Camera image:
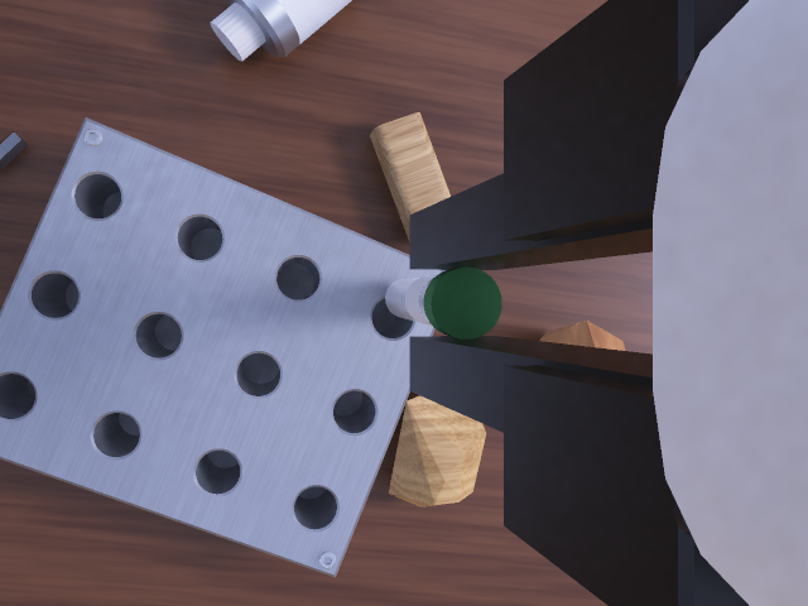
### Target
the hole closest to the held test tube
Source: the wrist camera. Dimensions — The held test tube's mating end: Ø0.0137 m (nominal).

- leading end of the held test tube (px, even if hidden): [404, 298]
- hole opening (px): [393, 317]
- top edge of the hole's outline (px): [393, 296]
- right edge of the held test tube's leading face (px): [421, 298]
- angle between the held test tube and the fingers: 6°
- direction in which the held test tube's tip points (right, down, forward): [-0.14, -0.02, 0.99]

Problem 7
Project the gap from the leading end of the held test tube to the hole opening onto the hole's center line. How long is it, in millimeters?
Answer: Hard to tell when looking along the axis: probably 0 to 17 mm. A side view would settle it.
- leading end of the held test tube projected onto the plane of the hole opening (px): [401, 298]

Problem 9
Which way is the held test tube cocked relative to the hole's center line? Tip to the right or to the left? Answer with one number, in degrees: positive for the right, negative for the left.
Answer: 1

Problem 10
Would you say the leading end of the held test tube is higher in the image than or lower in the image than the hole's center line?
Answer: higher

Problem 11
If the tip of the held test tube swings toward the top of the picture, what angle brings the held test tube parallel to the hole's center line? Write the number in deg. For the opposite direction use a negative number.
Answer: -1
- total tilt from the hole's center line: 1°
